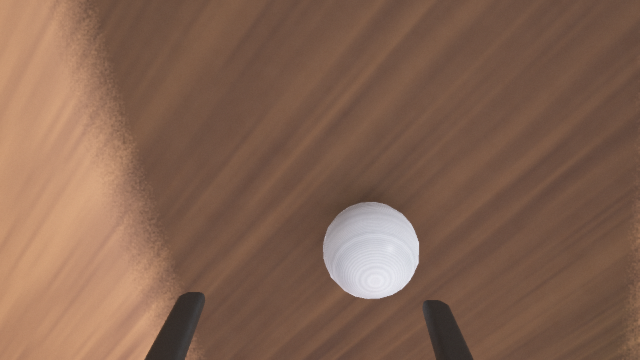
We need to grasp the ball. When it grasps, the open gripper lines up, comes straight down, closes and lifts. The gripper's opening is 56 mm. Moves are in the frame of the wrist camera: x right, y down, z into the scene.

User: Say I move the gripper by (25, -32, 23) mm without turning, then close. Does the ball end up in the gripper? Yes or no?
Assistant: No
